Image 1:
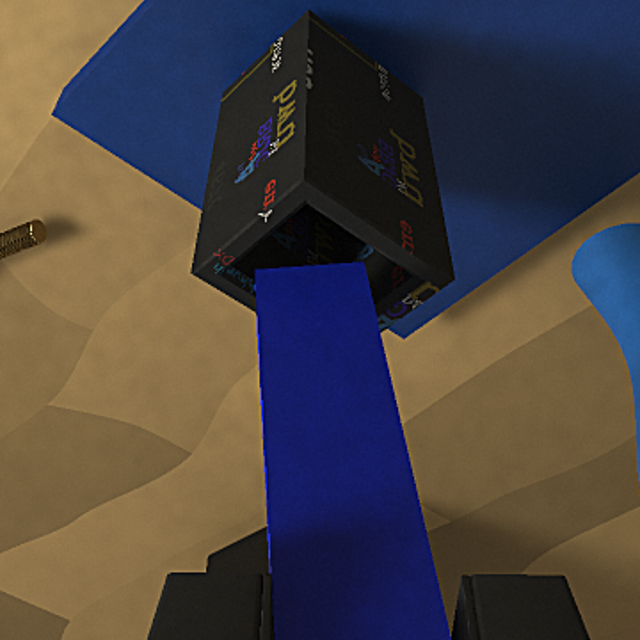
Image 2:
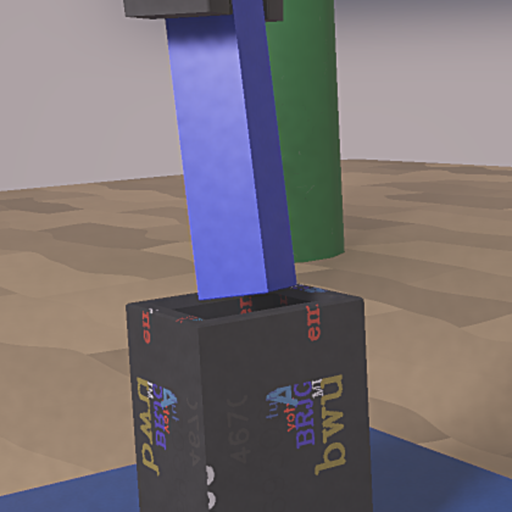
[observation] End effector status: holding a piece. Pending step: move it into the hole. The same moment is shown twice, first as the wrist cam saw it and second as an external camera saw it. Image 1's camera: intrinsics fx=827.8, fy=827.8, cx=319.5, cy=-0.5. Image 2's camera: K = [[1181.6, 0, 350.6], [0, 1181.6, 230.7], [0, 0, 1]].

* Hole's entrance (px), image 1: x=323, y=278
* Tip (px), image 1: x=309, y=295
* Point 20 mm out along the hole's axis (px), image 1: x=323, y=392
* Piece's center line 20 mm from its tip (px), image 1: x=324, y=400
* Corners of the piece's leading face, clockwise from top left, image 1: x=254, y=269, x=363, y=261, x=362, y=320, x=256, y=329
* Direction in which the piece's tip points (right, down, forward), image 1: [-0.11, -0.39, 0.91]
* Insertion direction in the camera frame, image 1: [0.00, -0.49, 0.87]
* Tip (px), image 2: x=249, y=292
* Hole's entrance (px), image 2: x=243, y=300
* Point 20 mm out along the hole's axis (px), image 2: x=237, y=185
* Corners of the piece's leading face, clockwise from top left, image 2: x=199, y=300, x=233, y=292, x=297, y=285, x=267, y=292
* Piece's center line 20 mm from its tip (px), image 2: x=235, y=177
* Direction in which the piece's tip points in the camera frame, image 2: [0.12, 0.99, 0.00]
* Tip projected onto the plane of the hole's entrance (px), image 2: x=250, y=302
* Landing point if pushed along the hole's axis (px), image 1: x=309, y=286
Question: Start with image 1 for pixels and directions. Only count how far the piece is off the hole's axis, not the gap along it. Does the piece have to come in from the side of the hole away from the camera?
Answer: Yes
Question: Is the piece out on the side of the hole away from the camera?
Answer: Yes
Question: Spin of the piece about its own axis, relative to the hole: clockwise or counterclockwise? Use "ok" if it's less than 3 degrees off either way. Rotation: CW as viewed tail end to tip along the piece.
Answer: Counterclockwise
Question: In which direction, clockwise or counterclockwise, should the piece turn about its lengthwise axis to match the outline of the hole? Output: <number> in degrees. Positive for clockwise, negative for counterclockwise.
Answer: 41.6
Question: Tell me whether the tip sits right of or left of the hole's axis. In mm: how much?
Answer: 2.1 mm left
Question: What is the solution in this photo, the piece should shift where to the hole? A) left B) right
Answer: B
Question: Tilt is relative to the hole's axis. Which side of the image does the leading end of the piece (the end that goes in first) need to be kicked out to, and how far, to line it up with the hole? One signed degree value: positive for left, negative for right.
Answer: -6.3°
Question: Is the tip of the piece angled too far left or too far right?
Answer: Too far left
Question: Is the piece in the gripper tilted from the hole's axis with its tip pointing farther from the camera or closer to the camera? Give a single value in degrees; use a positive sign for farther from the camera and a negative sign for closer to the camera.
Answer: 6.2
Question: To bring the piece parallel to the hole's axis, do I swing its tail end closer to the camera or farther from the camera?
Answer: Farther
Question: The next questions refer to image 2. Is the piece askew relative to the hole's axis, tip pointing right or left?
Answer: Right
